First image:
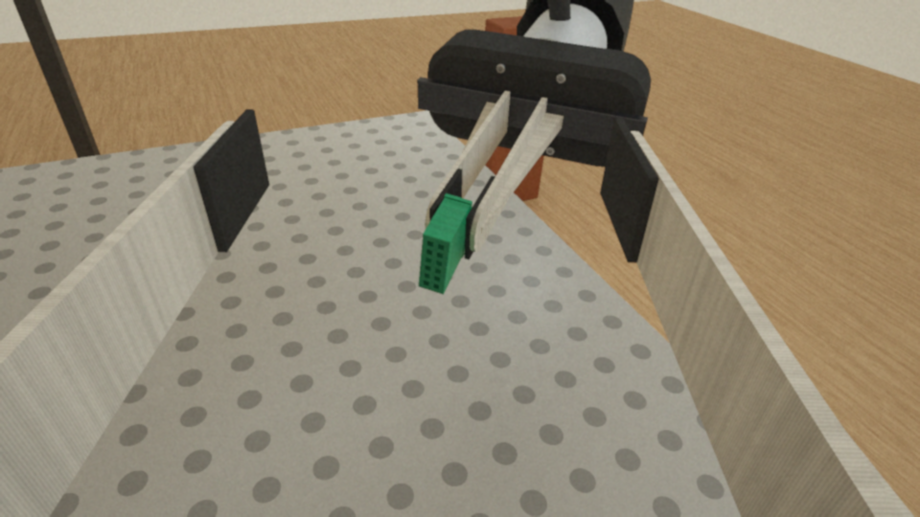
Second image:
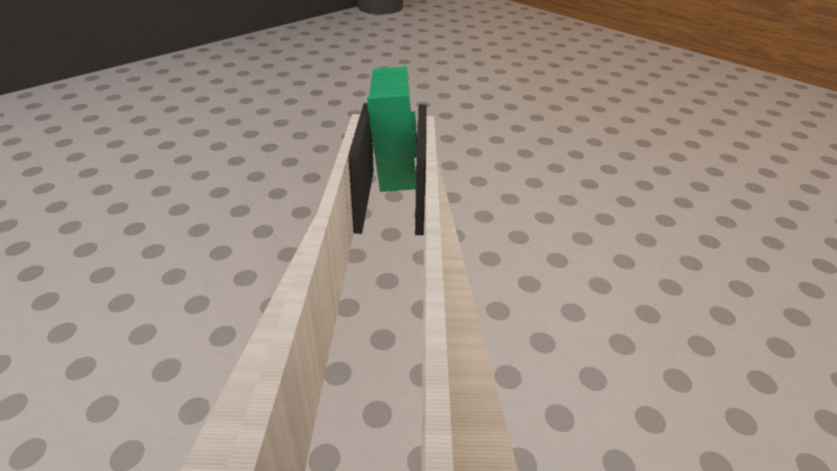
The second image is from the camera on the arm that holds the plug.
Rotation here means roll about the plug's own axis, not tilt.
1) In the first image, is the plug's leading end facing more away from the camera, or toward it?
toward
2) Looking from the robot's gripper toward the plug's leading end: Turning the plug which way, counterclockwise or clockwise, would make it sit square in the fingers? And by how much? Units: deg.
clockwise, 5.2°
